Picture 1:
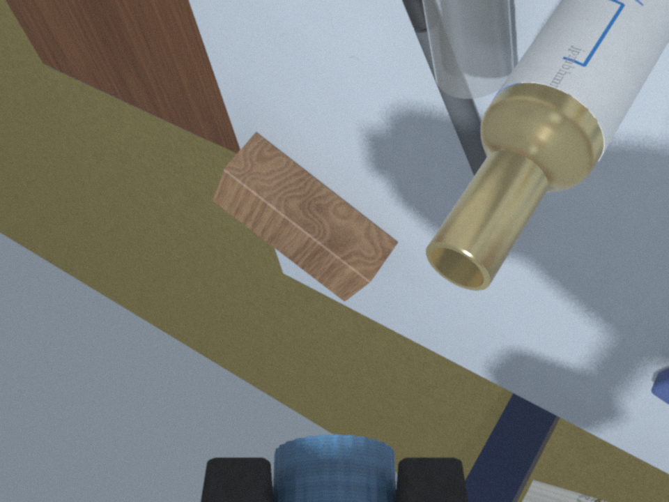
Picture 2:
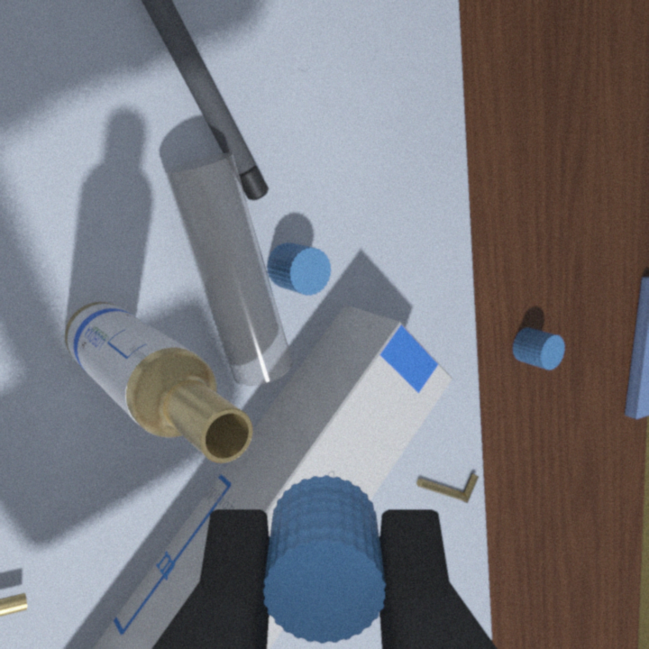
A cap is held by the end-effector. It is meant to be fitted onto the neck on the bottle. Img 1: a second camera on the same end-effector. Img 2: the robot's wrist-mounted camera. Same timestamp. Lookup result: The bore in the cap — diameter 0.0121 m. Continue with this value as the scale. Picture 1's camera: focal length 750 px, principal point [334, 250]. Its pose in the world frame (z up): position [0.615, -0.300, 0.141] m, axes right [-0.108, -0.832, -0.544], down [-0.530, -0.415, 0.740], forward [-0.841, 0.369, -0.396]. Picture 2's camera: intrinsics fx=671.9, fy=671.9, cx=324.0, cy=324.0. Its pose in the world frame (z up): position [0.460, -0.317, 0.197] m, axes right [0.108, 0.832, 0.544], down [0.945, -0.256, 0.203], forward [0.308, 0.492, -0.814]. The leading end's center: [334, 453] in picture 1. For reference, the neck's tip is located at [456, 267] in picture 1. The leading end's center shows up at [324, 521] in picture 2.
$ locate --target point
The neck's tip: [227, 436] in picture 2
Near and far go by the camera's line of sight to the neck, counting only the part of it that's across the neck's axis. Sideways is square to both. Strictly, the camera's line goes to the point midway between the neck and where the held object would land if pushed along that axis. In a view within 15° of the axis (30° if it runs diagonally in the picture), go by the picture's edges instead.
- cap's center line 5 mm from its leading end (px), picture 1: [334, 492]
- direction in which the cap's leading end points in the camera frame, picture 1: [0.00, -0.85, 0.53]
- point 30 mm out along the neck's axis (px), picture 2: [311, 502]
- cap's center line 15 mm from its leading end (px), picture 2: [324, 590]
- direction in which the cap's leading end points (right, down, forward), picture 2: [0.00, -0.31, 0.95]
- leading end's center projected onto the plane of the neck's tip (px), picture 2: [228, 443]
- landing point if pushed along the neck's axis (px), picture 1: [457, 262]
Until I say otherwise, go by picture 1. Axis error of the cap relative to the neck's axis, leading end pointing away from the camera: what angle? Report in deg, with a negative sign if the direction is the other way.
9.1
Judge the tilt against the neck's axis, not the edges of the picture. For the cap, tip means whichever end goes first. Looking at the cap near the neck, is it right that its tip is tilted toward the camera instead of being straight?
No
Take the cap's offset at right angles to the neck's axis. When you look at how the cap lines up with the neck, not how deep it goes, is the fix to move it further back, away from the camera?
Yes
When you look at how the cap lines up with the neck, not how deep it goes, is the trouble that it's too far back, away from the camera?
No
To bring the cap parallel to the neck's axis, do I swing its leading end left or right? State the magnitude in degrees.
right, 32.0°
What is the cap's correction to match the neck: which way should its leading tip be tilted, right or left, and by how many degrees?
Right, 32.0 degrees
